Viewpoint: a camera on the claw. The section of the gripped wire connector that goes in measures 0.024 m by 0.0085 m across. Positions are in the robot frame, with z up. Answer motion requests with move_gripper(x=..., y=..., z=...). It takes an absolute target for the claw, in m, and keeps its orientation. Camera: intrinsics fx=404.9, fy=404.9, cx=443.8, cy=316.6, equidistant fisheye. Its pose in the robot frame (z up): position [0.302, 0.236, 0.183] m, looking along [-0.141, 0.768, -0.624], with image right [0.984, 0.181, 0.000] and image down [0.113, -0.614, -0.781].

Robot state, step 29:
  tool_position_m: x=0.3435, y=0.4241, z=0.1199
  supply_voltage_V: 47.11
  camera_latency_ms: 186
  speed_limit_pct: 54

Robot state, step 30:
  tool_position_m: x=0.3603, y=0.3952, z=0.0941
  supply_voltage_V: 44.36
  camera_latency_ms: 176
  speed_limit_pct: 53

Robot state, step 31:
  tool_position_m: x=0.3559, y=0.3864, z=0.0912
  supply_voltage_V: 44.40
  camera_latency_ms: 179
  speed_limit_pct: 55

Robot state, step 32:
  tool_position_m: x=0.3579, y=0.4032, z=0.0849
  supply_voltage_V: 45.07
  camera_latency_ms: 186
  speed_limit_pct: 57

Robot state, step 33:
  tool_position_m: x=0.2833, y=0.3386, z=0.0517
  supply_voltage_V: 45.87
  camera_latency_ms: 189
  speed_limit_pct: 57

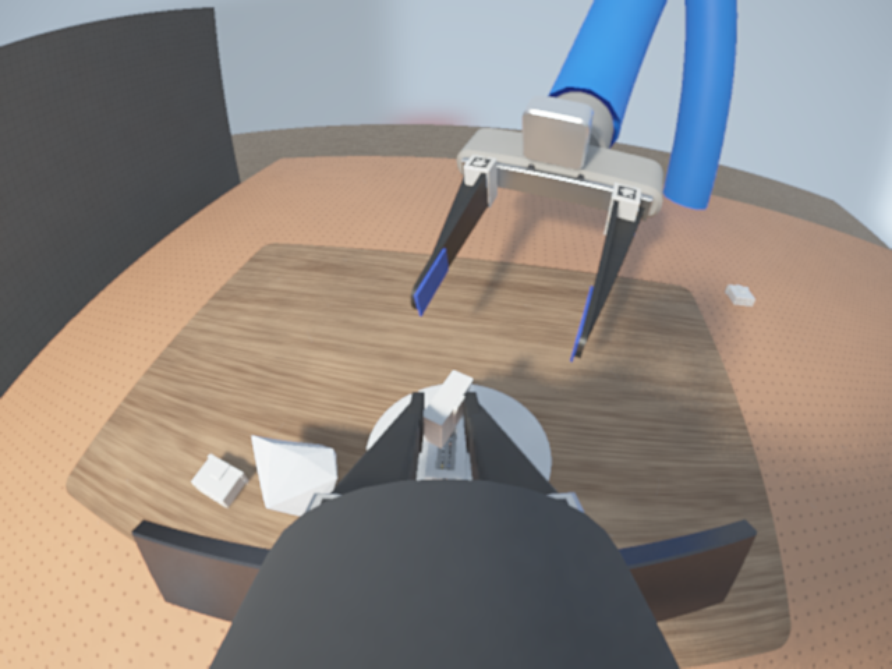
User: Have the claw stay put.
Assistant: move_gripper(x=0.2833, y=0.3386, z=0.0517)
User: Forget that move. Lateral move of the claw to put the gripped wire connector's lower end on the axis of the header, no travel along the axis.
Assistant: move_gripper(x=0.2833, y=0.3387, z=0.0517)
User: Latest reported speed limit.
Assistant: 57%
